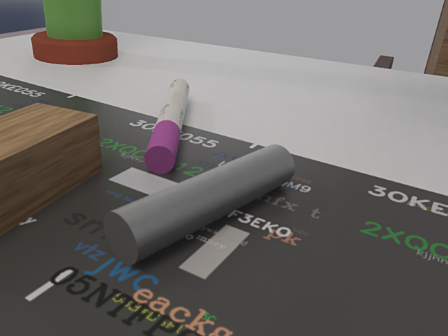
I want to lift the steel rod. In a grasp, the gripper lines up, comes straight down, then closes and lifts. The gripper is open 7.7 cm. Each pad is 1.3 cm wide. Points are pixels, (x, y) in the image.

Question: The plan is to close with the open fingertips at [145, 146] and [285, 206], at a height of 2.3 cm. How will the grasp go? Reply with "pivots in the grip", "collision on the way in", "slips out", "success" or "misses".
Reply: misses
